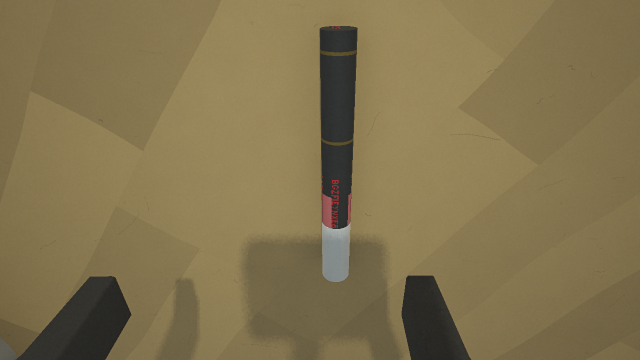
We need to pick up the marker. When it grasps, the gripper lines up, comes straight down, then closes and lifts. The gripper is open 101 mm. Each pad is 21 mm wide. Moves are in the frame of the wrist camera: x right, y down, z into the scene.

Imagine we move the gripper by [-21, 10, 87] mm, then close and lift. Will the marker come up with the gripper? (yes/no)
no
